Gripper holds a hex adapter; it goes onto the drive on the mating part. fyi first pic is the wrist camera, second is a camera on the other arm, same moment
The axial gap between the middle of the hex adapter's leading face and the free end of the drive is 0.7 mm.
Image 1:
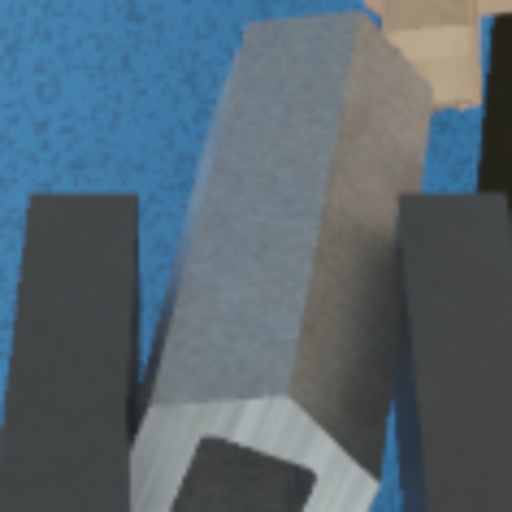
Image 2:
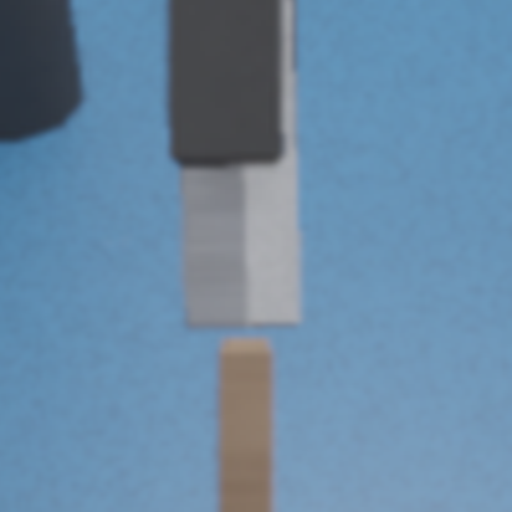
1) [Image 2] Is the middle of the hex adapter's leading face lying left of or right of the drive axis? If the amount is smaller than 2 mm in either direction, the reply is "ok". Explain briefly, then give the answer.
Leading end at (241, 327), drive at (245, 338)
Gap along the axis ≈ 0.7 mm
Pushed straight on, it lands at (241, 334)
Its miss has a component of 4.0 px left
Scale that way ≈ 8.58 px/mm
Offset = 4.0 / 8.58 = 0.5 mm
=> ok
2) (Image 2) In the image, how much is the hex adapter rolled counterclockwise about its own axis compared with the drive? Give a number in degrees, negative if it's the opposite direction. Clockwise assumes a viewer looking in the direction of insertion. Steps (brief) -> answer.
Across its leading end, its midline runs from (187, 329) to (297, 326)
Matched to the drive, that would run from (181, 329) to (301, 326)
So it's rolled about 26° clockwise
=> -26
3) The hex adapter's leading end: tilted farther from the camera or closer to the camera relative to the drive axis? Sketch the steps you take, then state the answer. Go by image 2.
If it were straight, the hex adapter would be seen about 87° from end-on
It's seen about 91° from end-on
Its tail end leans 91 - 87 = 4° farther from the camera, so its leading end points closer to the camera
=> closer
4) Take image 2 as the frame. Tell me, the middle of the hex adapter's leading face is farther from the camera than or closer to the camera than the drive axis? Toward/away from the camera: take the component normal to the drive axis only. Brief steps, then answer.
Image 2: leading end at (241, 327), drive at (245, 338)
Image 1: leading end at (323, 98), drive at (431, 80)
Let g be the gap along the axis, d the offset away from image 2's camera, and s the offset to the right in image 2
s ≈ -0.5 mm
In image 2 it looks 1.2 mm out along the axis: 1.0 g + 0.06 d = 1.2
In image 1 it looks -7.2 mm across the axis (right is positive): -1.0 d - 0.05 s = -7.2
Solving: g = 0.8 mm, d = 7.2 mm
=> farther
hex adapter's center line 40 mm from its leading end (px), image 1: (244, 489)
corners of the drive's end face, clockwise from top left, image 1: (388, 50), (466, 43), (473, 110), (396, 116)
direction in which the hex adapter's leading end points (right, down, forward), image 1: [0.14, -0.58, 0.81]
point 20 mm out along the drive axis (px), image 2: (245, 163)
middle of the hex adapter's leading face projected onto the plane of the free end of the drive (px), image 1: (323, 92)
